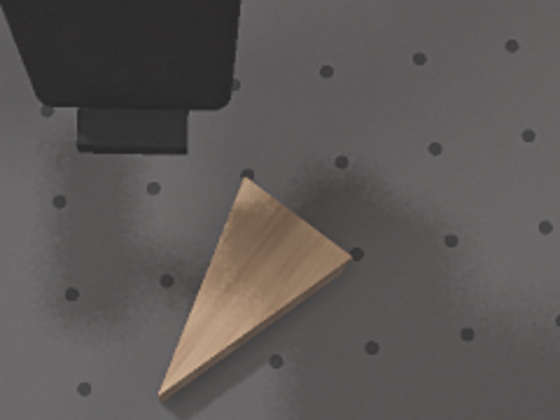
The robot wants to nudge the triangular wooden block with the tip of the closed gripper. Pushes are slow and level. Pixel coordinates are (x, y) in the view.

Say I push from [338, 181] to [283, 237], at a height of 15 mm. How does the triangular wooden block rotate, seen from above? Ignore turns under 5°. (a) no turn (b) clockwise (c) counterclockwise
a
